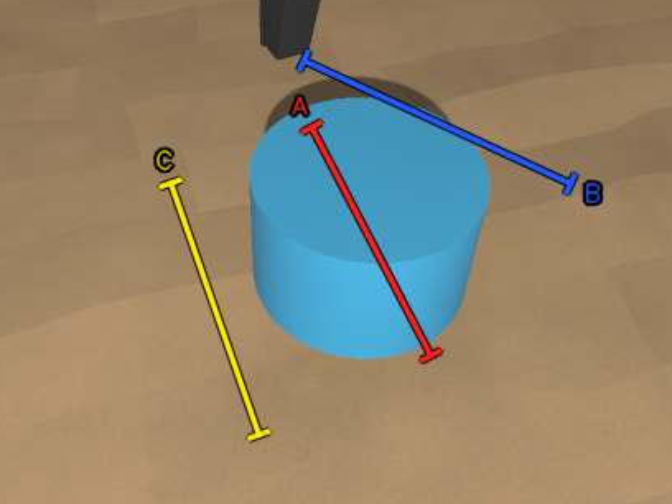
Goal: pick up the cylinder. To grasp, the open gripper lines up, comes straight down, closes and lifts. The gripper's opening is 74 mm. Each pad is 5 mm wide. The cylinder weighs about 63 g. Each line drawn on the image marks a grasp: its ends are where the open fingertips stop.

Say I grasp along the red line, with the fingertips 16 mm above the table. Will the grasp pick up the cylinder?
Yes
